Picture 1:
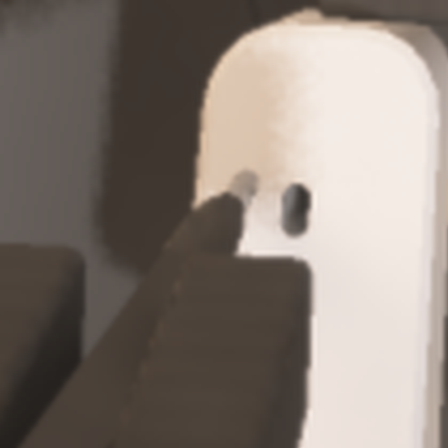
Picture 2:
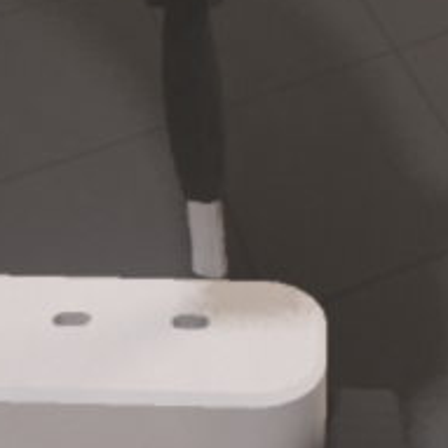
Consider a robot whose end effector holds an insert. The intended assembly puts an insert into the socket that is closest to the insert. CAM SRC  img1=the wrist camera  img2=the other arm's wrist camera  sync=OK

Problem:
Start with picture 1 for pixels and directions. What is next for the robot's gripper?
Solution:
Tilt the insert's rear end 4 degrees toward the top of the picture, pivoting on its tip. Turn it 25 degrees counterclockwise, as seen from its rear end. Shift the insert 4.3 mm right and 2.0 mm toward the bottom of the picture. Then push it straight in.

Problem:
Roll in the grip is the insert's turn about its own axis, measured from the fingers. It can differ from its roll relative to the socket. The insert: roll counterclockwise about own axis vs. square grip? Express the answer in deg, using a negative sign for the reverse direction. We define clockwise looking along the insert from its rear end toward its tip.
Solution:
-25
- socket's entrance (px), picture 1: [295, 210]
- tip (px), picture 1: [241, 192]
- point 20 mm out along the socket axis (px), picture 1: [253, 257]
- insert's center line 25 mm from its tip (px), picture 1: [183, 281]
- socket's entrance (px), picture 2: [190, 321]
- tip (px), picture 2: [210, 270]
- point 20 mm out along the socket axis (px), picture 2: [188, 156]
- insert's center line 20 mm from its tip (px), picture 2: [195, 112]
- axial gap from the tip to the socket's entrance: 3.7 mm
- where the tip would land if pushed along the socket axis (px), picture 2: [210, 299]
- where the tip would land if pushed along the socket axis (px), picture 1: [249, 185]
